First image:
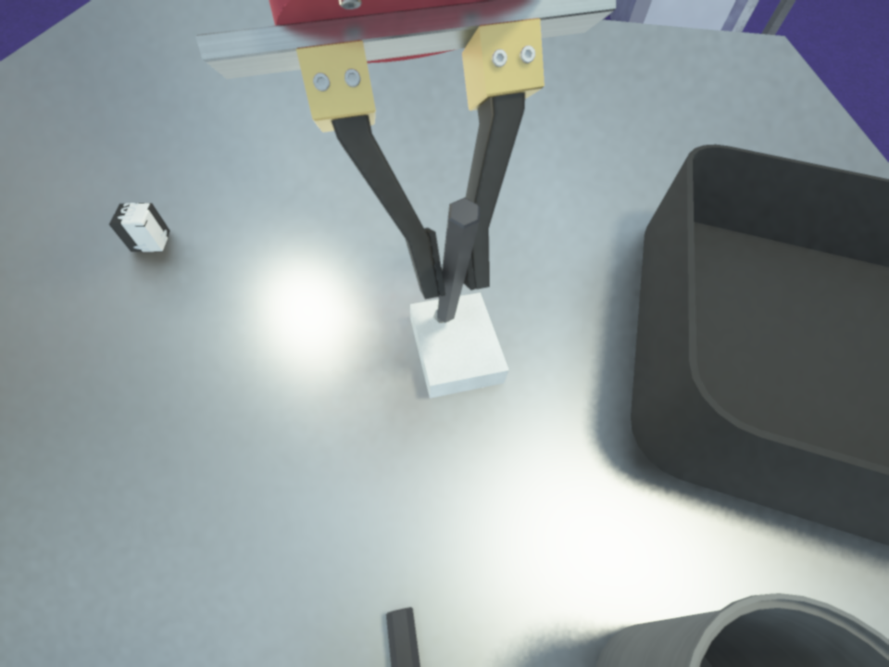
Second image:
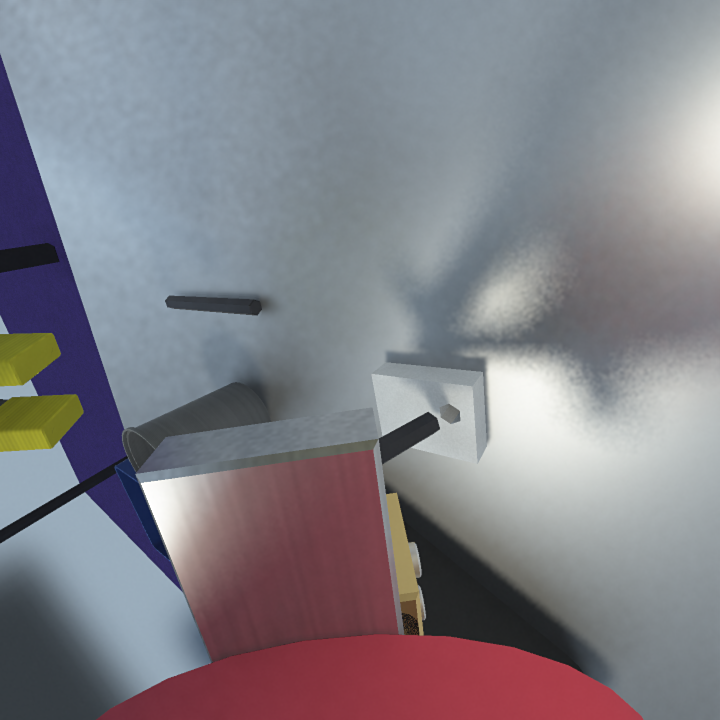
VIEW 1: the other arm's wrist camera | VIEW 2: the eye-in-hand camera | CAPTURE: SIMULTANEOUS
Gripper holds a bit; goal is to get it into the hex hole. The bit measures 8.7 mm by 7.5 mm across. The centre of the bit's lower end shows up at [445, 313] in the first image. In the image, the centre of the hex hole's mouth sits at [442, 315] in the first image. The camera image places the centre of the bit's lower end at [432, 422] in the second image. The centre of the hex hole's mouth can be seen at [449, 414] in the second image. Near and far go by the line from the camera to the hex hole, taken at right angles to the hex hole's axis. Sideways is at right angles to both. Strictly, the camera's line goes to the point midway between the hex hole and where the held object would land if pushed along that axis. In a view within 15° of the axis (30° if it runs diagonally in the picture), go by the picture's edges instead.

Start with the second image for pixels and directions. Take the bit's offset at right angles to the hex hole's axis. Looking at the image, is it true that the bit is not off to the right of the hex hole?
Yes

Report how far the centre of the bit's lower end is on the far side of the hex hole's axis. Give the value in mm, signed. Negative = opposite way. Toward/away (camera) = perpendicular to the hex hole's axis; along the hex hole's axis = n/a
+2.5

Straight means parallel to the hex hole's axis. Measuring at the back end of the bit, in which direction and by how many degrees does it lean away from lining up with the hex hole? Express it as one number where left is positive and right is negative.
+17.0°

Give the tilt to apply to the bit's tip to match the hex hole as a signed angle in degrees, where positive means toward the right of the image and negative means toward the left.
-17.0°

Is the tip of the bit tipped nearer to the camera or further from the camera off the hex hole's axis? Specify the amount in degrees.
nearer, 7.6 degrees

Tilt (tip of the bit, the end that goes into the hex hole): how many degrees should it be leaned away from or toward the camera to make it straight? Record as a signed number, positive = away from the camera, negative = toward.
7.6°

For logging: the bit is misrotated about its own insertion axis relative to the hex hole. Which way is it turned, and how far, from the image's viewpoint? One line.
counterclockwise 14.8 degrees

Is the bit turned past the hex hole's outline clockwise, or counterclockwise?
counterclockwise
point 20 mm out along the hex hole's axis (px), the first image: [444, 286]
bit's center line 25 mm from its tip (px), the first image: [449, 293]
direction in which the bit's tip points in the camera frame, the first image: [-0.05, 0.26, 0.96]
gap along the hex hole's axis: 6.8 mm
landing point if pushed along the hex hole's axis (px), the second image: [439, 412]
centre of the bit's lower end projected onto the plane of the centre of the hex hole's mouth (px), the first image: [445, 323]

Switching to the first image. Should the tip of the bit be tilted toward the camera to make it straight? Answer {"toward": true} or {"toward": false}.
{"toward": true}

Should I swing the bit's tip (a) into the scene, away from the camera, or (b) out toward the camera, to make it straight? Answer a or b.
b
